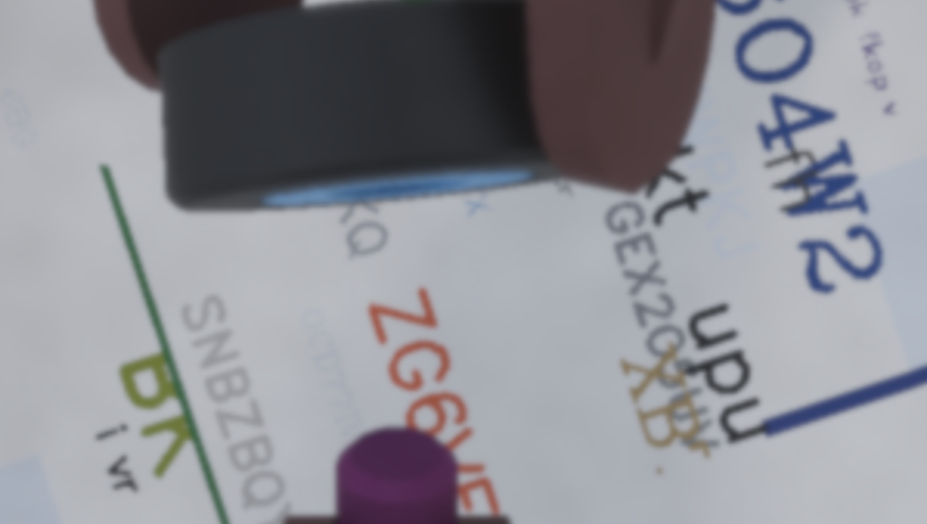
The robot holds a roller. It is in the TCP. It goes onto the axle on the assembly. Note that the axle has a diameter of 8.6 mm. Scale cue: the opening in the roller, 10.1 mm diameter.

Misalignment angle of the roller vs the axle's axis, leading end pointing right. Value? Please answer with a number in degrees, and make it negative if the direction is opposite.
5
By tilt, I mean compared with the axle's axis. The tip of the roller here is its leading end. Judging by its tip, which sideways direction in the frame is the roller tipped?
Right
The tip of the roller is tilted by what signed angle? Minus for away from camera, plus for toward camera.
+25°
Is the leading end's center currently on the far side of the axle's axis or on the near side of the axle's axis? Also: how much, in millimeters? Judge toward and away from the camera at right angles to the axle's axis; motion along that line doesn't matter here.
2.7 mm to the far side
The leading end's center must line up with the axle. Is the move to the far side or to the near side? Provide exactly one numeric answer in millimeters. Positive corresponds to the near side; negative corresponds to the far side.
2.7
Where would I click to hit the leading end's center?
(398, 189)
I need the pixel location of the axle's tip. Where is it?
(397, 452)
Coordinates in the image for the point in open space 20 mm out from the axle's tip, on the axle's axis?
(397, 176)
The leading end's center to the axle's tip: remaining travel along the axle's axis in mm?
18.1 mm
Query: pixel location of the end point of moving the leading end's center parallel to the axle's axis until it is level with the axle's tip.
(398, 430)
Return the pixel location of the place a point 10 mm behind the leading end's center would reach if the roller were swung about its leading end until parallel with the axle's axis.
(398, 49)
